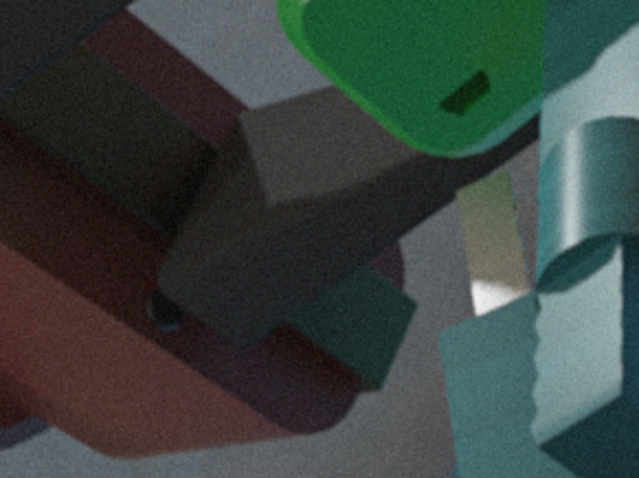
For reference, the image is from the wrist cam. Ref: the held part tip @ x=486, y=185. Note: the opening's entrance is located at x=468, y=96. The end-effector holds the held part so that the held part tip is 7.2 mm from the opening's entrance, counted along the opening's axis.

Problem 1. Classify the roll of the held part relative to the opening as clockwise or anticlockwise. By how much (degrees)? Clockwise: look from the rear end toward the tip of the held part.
Clockwise, 16°
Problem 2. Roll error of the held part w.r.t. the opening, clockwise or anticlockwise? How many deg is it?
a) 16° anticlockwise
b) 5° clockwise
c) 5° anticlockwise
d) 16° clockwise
d
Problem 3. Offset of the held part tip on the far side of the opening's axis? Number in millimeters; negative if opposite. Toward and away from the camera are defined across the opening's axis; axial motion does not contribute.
2.8
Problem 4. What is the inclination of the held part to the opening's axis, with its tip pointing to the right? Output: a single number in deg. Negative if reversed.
-11
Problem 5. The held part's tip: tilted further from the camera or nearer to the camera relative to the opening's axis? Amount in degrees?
Nearer, 9°
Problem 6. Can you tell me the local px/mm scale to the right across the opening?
12.6
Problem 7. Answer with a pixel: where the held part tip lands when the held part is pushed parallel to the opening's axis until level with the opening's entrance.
x=490, y=128
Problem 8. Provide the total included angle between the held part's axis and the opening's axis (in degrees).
15°
